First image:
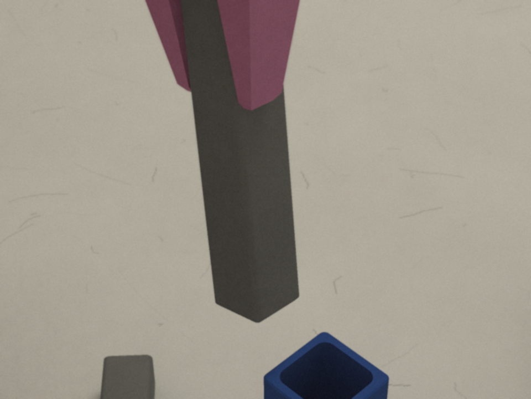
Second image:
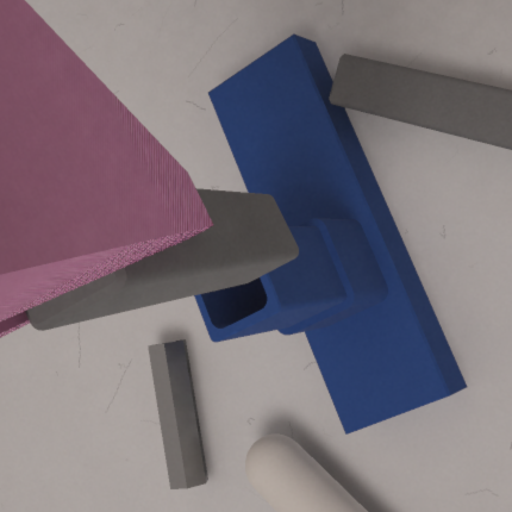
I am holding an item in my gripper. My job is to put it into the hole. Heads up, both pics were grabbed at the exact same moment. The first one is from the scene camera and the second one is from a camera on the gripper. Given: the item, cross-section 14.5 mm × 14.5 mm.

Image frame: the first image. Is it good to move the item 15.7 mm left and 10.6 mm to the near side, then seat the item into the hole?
No. That move goes the wrong way. Tilt the item's back end 4.3 degrees right and 13.1 degrees to the near side, pivoting on its tip. Shift the item 15.7 mm right and 10.6 mm to the near side. Then guide it straight in.
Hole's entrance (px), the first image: [326, 376]
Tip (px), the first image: [257, 302]
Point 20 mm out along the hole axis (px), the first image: [328, 314]
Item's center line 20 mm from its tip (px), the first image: [250, 224]
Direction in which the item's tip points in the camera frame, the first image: [0.07, 0.89, 0.45]
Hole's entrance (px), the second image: [229, 285]
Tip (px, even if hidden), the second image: [257, 238]
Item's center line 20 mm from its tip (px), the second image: [223, 241]
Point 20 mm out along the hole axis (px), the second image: [176, 291]
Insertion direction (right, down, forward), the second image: [0.53, -0.02, 0.84]
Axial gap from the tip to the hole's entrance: 12.9 mm
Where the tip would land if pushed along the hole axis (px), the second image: [288, 238]
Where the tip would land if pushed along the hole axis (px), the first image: [258, 341]
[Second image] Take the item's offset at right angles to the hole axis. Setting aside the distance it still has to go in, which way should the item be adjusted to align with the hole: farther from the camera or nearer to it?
Farther
